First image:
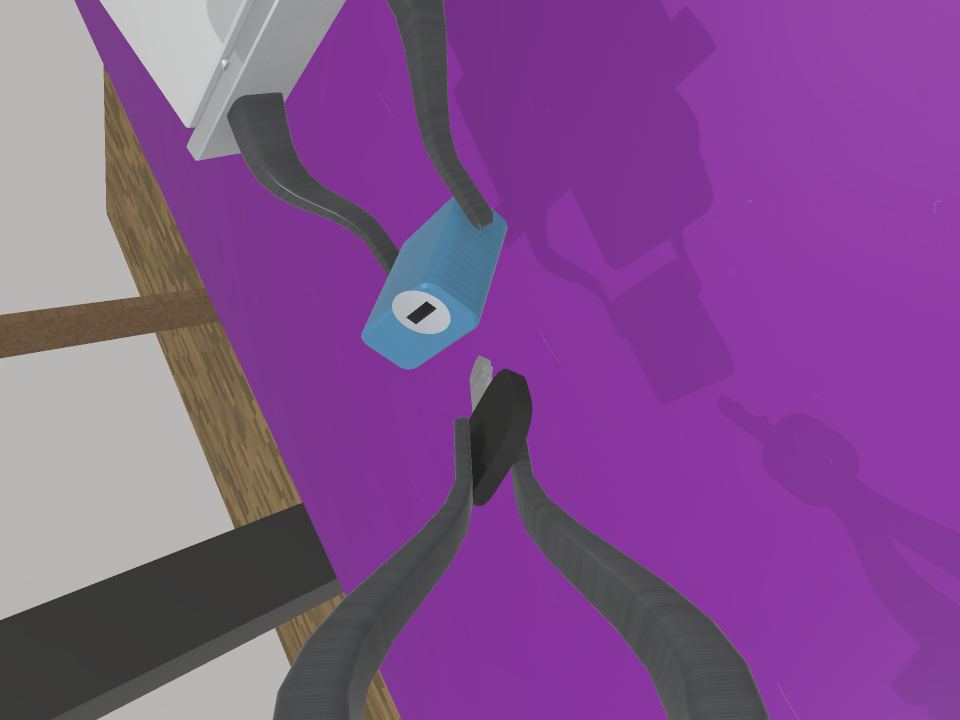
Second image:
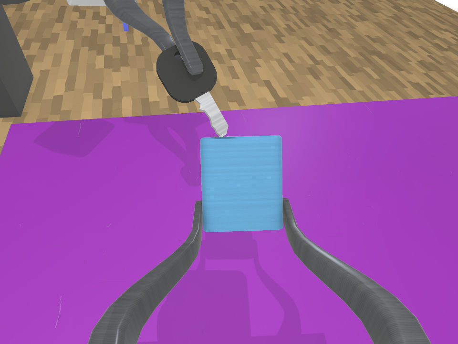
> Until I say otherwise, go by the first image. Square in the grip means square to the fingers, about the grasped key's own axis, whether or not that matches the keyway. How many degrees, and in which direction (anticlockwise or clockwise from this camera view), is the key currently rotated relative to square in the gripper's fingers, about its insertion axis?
27°, clockwise

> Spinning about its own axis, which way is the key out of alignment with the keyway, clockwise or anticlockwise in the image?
It's out anticlockwise.

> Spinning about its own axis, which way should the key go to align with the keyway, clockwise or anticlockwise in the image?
It should go clockwise.

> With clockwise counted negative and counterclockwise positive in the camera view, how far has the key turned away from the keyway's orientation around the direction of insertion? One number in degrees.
+15°

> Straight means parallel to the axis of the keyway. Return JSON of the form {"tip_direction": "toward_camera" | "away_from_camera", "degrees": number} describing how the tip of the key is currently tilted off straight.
{"tip_direction": "away_from_camera", "degrees": 28}

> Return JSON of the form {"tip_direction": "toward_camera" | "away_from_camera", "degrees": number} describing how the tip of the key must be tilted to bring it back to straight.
{"tip_direction": "toward_camera", "degrees": 28}

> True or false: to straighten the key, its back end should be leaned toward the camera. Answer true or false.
false

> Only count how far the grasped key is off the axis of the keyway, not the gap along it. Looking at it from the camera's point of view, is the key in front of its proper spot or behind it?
behind

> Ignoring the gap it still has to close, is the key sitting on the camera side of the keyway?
No

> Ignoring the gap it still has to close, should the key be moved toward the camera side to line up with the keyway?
Yes

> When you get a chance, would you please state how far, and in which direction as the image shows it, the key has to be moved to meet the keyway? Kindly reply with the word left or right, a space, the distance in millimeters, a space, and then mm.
left 17 mm

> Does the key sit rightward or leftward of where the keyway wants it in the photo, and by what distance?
Rightward, 17 mm

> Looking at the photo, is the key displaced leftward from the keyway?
No

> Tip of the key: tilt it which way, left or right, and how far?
8° to the right

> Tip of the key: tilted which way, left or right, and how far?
8° to the left
